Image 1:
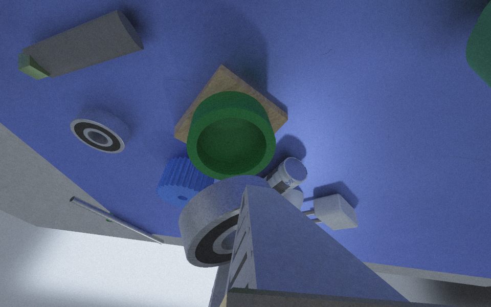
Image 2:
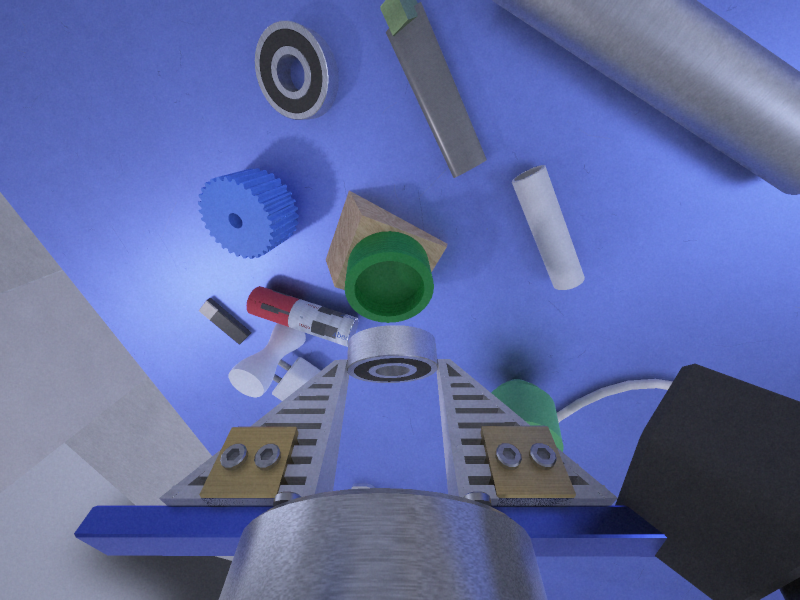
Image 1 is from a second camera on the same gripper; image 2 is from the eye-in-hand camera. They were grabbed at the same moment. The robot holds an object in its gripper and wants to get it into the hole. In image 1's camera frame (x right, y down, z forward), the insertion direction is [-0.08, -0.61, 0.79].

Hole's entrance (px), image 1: (232, 149)
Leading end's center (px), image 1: (228, 210)
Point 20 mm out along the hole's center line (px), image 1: (233, 179)
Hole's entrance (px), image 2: (389, 290)
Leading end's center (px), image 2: (392, 343)
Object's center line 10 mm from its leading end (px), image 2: (392, 370)
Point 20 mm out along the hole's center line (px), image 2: (391, 321)
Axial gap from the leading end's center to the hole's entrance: 35 mm
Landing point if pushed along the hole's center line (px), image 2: (389, 286)
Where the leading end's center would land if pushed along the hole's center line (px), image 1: (226, 148)
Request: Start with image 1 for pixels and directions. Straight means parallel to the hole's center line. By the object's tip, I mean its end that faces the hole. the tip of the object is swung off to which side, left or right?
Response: left
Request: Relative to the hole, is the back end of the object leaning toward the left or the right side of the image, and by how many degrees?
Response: Toward the right side, 19 degrees
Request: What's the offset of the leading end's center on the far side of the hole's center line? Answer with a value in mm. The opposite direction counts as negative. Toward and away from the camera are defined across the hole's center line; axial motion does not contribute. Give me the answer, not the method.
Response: 0
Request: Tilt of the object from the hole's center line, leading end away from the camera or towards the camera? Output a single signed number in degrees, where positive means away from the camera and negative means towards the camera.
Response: -6
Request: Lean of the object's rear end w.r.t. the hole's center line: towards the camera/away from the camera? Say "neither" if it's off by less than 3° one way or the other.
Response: Away
